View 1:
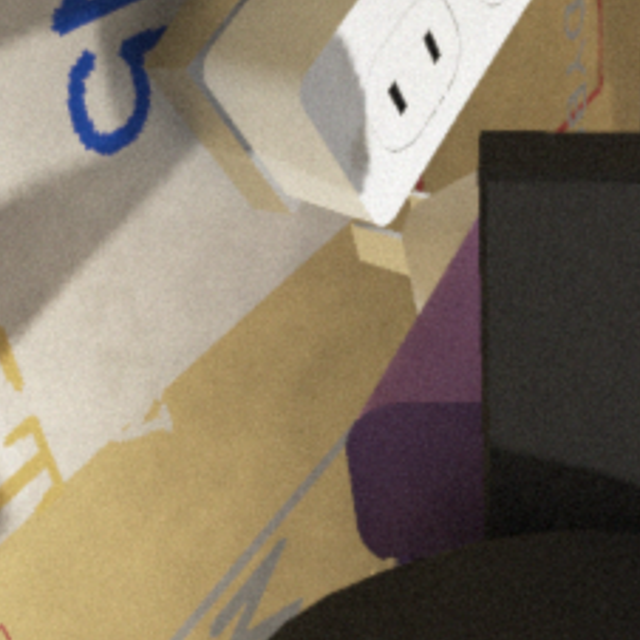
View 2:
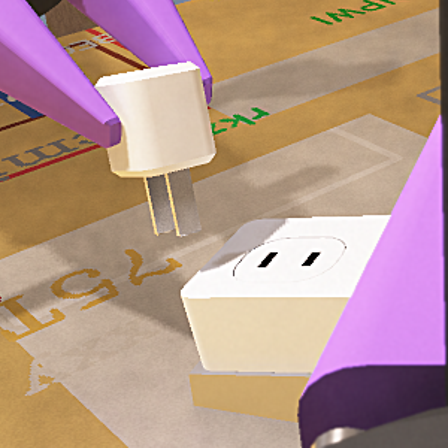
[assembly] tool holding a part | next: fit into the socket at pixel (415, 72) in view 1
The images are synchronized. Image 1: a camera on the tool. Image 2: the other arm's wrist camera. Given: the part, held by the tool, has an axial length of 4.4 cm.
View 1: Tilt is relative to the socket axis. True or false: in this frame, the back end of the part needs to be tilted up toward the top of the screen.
False
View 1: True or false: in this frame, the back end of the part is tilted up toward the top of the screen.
True
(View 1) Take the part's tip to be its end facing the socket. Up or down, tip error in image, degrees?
Down 3°
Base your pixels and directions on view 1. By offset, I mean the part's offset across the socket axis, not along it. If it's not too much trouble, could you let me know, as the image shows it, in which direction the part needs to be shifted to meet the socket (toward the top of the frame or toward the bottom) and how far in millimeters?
Toward the top of the frame, 26.7 mm
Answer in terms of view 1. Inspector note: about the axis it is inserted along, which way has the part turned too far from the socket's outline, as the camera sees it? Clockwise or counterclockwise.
clockwise
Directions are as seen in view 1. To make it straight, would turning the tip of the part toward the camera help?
Yes
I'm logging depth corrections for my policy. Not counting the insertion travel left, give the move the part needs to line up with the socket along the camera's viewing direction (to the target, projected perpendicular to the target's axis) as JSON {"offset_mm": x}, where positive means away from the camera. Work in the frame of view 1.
{"offset_mm": 11.6}
